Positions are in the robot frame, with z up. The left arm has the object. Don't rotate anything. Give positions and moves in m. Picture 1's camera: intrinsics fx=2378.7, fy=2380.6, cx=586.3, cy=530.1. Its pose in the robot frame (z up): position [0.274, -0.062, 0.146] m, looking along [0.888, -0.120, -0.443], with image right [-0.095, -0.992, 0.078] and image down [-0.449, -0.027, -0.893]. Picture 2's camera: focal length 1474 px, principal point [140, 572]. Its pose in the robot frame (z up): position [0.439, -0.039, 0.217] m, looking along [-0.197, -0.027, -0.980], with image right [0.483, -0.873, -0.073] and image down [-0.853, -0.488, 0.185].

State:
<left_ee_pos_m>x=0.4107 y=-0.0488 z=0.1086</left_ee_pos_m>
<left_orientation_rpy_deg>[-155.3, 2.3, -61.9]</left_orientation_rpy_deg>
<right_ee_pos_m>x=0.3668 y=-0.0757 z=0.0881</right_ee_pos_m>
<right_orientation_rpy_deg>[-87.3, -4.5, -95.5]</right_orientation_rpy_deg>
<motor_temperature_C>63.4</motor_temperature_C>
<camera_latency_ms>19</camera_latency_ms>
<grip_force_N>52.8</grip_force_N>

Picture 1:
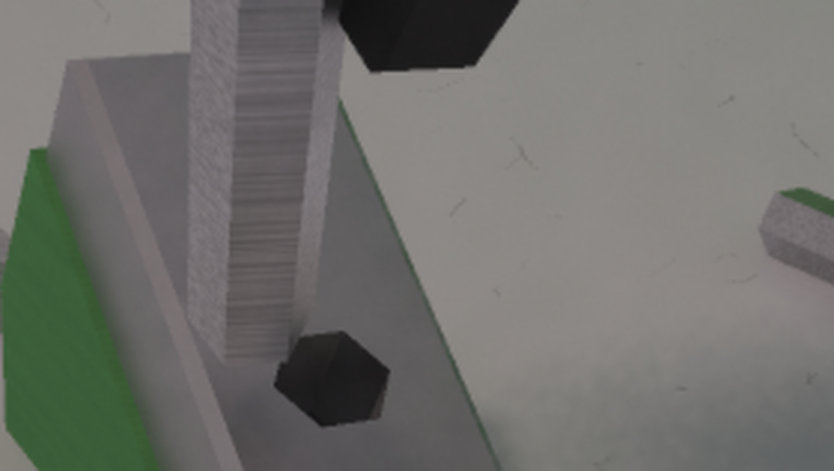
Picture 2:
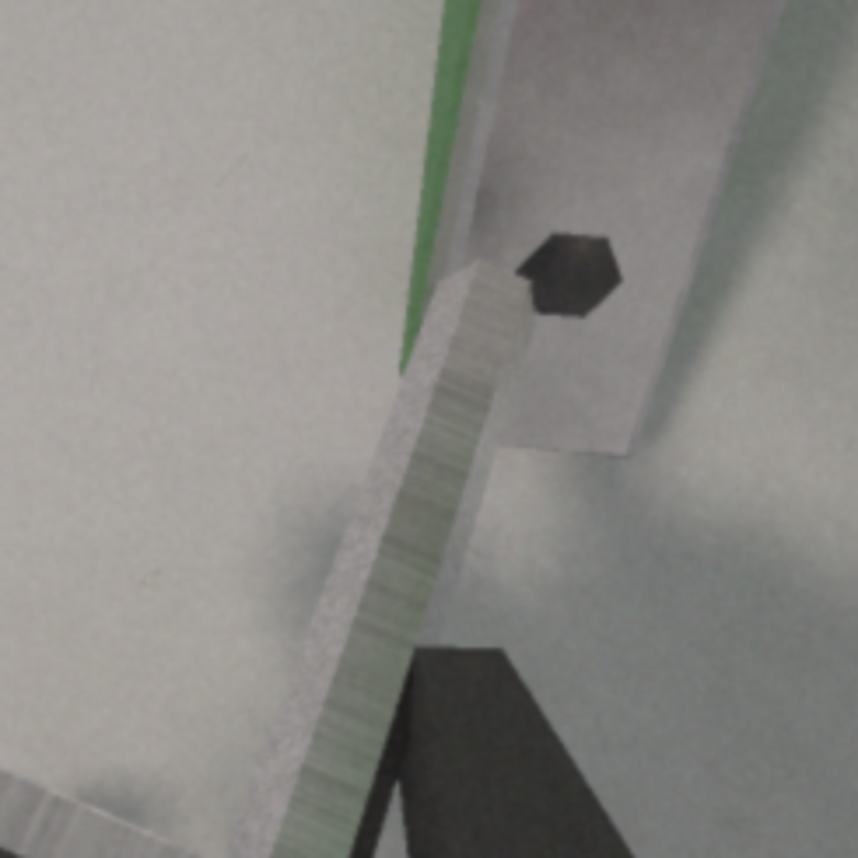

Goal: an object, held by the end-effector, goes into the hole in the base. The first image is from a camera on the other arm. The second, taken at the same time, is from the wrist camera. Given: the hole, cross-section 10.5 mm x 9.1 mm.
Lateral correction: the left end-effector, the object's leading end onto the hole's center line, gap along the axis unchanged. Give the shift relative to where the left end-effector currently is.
x=0.0023 y=-0.0084 z=-0.0008
